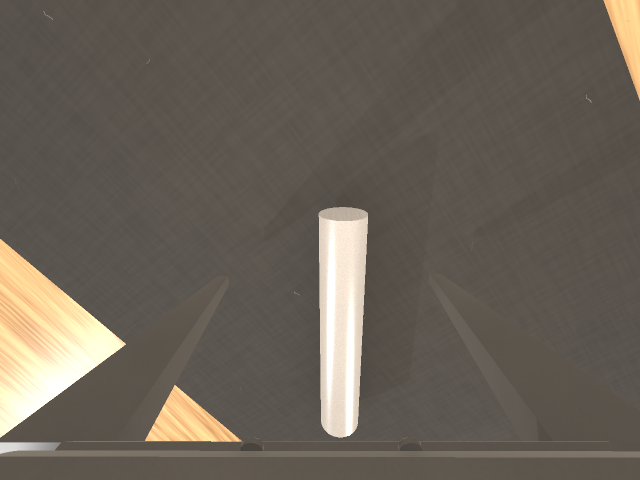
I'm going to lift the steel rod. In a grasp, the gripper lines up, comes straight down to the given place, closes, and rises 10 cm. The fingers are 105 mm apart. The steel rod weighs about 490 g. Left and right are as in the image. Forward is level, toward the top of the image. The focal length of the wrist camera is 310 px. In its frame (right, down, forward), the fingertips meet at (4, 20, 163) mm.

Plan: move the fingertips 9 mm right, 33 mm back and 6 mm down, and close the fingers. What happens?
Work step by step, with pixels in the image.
Open fingertips: (252, 324) and (433, 322)
Their height above the table: 8 mm
Way in: clear.
The fingers overlap it by 16 mm from their tips.
Width at the pads: 23 mm
Once gripped, the pads press on it head-on.
Weight: about 490 g
Center of mass: (341, 331), 2 mm horizontally from the middle of where it's gripped
The pads can hold that.
Answer: It's held firmly, and lifts cleanly.

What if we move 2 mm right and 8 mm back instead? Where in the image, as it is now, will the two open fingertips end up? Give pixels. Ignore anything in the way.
(234, 293) and (431, 290)

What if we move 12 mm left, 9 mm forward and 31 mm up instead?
(176, 295) and (424, 293)

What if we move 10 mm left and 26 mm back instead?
(216, 320) and (405, 318)

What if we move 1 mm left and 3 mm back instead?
(227, 284) and (426, 282)

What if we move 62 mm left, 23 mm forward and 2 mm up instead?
(99, 239) and (309, 236)
